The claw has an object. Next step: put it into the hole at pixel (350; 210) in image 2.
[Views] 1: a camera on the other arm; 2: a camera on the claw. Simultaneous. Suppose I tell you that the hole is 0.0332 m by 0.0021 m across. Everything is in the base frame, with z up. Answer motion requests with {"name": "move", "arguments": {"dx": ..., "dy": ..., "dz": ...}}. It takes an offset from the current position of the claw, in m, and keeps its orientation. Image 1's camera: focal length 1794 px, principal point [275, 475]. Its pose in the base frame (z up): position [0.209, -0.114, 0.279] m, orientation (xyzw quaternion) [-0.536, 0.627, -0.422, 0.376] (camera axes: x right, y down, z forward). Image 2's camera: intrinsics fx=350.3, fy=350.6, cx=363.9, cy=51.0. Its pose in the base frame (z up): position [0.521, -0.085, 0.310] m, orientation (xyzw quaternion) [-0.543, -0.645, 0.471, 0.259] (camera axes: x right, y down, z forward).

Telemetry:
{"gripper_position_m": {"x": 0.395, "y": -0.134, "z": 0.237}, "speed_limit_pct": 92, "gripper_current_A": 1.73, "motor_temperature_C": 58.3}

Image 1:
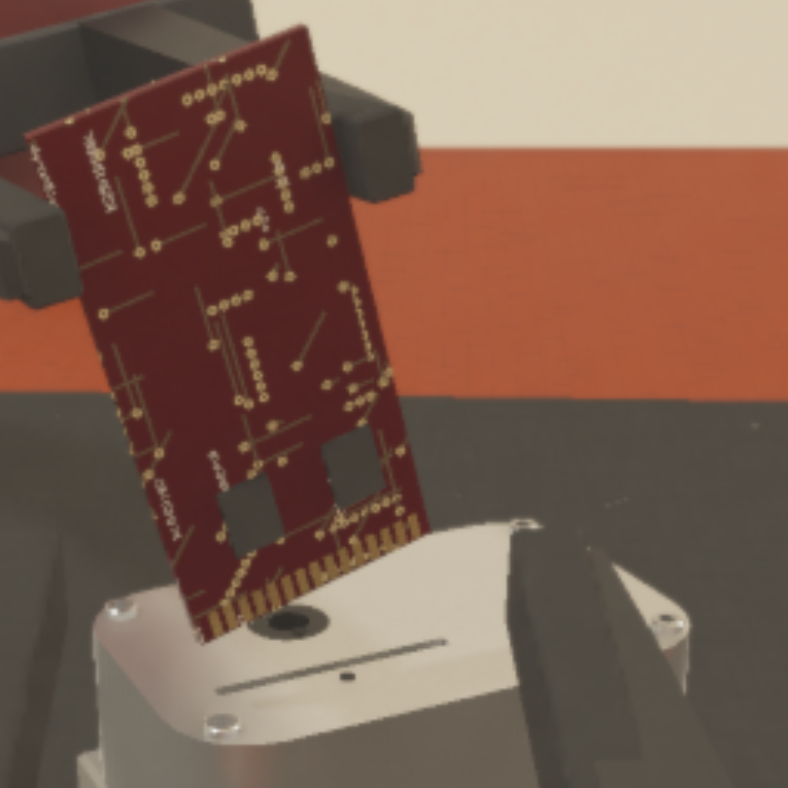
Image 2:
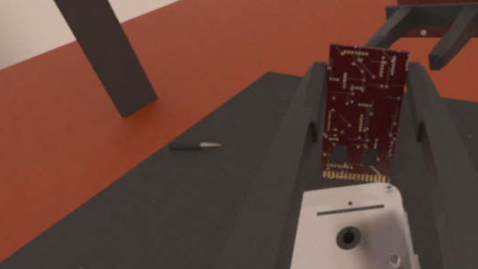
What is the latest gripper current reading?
1.73 A
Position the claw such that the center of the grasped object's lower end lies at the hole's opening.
{"name": "move", "arguments": {"dx": 0.006, "dy": -0.003, "dz": -0.014}}
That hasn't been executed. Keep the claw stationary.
{"name": "move", "arguments": {"dx": 0.000, "dy": 0.000, "dz": 0.000}}
